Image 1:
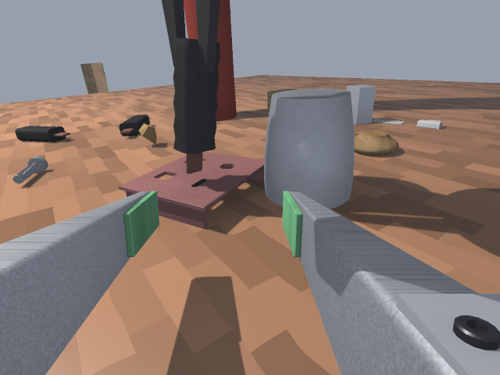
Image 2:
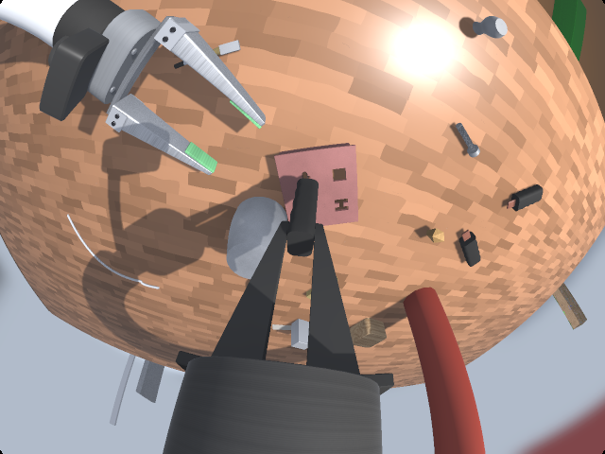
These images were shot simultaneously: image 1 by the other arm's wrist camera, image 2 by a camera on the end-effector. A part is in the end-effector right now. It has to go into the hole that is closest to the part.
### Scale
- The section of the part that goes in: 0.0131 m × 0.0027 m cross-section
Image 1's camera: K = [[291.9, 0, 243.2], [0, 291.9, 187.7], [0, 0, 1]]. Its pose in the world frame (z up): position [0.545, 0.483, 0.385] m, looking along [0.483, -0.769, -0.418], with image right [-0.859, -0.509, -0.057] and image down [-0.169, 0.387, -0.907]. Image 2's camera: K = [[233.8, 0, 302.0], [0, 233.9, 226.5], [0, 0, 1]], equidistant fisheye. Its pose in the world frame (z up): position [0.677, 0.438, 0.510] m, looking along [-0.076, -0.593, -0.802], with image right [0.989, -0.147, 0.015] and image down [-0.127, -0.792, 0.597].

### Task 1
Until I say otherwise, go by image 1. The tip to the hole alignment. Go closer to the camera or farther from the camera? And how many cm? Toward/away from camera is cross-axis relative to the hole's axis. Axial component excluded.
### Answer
0.14 cm closer
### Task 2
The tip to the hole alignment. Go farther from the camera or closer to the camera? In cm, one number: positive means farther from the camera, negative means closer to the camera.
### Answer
-0.14
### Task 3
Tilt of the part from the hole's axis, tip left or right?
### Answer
left
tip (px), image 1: (194, 171)
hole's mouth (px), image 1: (200, 182)
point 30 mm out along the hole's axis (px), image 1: (194, 140)
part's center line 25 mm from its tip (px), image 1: (195, 135)
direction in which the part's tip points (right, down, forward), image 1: [-0.09, 0.91, 0.41]
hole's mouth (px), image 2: (305, 179)
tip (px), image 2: (308, 181)
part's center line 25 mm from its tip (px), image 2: (306, 196)
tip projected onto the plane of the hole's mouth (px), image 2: (308, 177)
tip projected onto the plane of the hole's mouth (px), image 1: (195, 182)
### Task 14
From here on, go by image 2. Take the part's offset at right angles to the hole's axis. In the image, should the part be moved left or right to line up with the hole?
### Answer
Left
